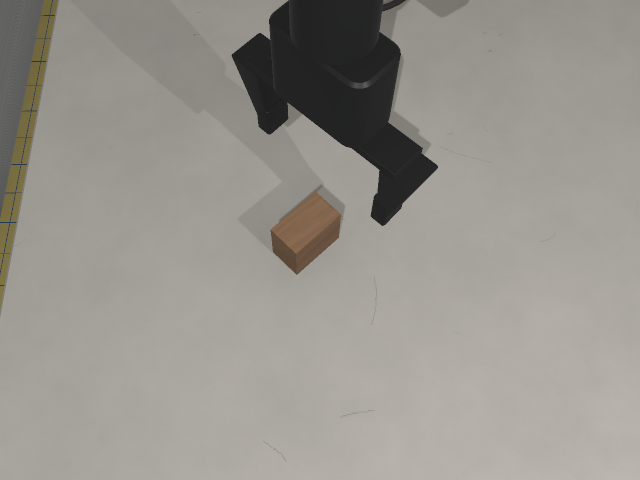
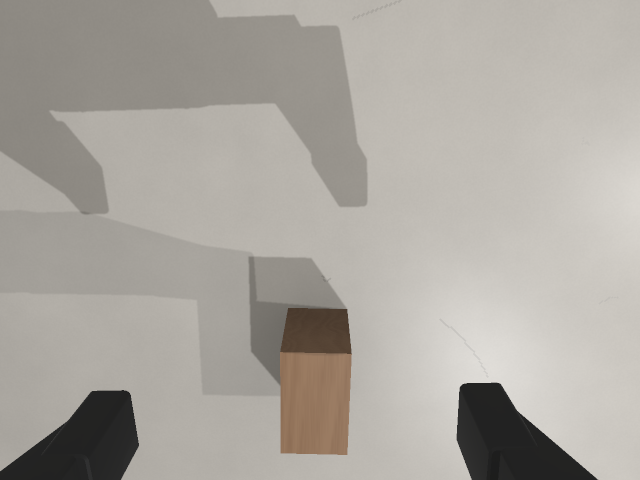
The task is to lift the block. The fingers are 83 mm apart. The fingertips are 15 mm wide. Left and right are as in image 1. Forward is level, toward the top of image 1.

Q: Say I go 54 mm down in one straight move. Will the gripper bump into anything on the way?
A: No
